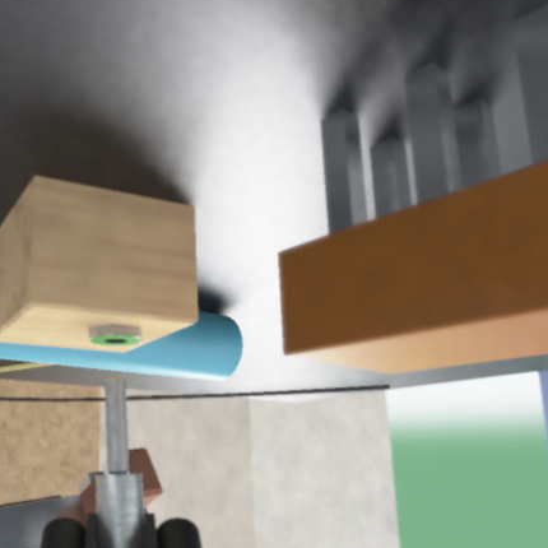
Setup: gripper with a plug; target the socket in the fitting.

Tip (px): (114, 377)
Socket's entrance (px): (115, 340)
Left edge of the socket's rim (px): (103, 340)
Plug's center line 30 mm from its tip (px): (121, 542)
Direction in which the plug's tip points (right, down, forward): [-0.04, -0.98, 0.21]
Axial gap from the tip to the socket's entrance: 6 mm
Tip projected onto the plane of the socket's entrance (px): (114, 348)
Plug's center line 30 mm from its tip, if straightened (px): (114, 542)
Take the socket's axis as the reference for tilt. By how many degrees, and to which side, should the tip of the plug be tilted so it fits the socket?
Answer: 2.4° to the right
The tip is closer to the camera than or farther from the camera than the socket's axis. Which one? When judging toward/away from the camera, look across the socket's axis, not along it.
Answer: Farther
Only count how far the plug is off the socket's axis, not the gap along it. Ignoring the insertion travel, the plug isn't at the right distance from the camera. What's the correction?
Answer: Bring it closer to the camera.
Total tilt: 2.4°
